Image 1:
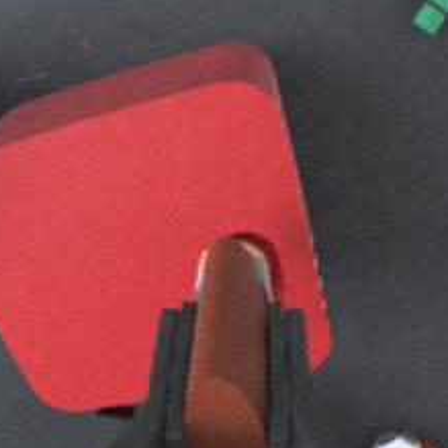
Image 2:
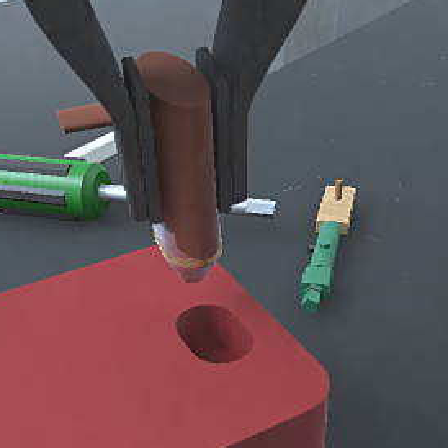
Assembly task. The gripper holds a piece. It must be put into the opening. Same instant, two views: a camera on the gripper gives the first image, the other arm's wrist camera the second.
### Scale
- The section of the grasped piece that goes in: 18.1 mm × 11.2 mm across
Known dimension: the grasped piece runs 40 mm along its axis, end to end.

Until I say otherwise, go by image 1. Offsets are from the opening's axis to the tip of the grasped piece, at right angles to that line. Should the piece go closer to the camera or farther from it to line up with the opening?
Farther
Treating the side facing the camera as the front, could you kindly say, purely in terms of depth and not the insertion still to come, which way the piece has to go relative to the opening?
Toward the back
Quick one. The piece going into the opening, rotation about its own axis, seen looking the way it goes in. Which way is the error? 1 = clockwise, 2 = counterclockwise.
1
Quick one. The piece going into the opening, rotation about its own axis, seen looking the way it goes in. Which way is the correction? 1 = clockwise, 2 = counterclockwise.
2
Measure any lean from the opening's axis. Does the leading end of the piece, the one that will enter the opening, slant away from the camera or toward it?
toward
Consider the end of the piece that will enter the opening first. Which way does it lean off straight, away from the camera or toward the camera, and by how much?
Toward the camera, 4°
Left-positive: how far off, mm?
2.3 mm
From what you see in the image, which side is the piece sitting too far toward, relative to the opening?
The left
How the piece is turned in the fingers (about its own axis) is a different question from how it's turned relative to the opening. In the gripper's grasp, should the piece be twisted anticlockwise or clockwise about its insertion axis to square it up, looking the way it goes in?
Clockwise
